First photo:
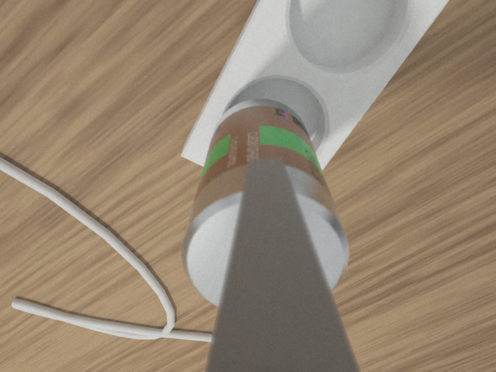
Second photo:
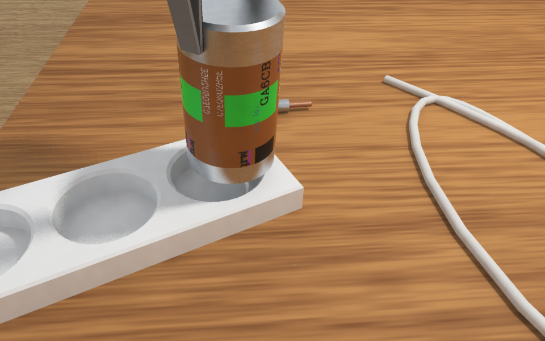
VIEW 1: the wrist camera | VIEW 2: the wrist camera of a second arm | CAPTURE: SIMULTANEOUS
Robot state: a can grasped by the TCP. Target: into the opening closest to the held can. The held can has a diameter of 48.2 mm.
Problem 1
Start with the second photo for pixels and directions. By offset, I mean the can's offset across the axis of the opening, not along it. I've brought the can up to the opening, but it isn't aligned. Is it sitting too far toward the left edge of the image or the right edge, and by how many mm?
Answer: The right edge, 8.9 mm

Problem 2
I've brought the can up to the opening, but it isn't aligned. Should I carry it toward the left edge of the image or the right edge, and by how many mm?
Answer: The left edge, 8.9 mm

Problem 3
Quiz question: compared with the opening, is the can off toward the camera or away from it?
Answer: Toward it

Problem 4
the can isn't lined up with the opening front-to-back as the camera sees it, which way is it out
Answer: forward, toward the camera

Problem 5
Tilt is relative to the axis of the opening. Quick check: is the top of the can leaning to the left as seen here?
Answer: No.

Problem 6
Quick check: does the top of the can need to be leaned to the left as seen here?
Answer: Yes.

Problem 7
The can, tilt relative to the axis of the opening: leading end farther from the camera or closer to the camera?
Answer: Farther

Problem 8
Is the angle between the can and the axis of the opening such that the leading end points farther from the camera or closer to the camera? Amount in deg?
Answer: Farther, 2 deg
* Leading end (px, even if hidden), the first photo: [260, 145]
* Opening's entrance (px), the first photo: [275, 131]
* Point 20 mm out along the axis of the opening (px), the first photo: [279, 146]
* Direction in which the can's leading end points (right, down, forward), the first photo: [0.01, -0.50, 0.87]
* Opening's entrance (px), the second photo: [216, 167]
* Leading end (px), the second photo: [231, 157]
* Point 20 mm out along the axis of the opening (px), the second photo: [214, 139]
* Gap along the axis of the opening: 8.8 mm
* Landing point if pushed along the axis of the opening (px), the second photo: [232, 169]
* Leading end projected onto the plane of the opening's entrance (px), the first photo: [258, 138]
